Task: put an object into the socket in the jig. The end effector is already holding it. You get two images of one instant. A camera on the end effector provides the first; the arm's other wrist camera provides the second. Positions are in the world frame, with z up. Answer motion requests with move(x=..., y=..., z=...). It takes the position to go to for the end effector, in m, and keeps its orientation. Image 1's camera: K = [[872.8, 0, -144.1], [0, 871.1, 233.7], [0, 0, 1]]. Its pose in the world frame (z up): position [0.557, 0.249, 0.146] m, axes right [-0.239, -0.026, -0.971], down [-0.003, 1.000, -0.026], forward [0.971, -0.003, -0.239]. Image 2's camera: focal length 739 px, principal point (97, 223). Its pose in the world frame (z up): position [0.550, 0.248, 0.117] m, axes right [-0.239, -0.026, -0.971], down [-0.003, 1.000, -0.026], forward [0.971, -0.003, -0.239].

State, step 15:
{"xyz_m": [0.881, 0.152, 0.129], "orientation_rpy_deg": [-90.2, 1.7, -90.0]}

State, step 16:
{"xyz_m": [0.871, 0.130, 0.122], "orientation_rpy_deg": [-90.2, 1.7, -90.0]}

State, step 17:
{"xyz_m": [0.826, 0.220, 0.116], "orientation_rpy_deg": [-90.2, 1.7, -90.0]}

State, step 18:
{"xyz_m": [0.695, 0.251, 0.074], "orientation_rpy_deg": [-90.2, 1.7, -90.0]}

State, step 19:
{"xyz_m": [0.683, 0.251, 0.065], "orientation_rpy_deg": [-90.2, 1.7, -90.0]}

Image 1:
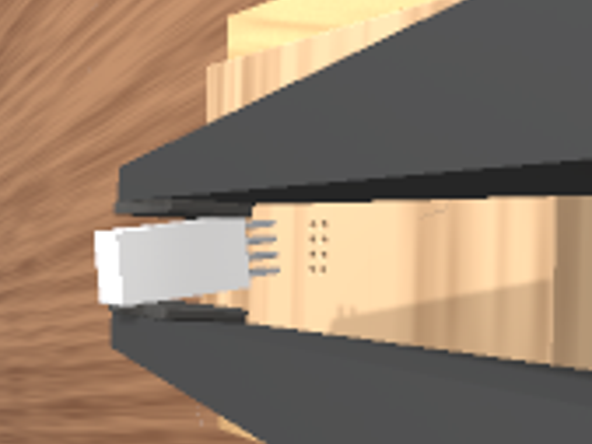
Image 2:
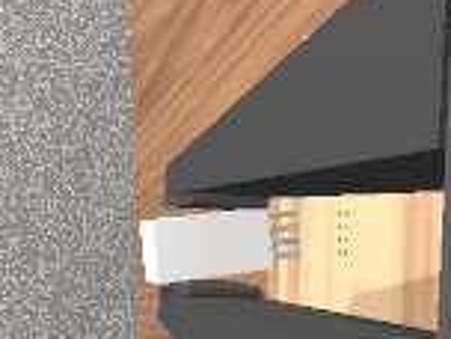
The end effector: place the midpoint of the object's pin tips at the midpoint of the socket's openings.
move(x=0.687, y=0.251, z=0.053)

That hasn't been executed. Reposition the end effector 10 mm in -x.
move(x=0.673, y=0.251, z=0.065)
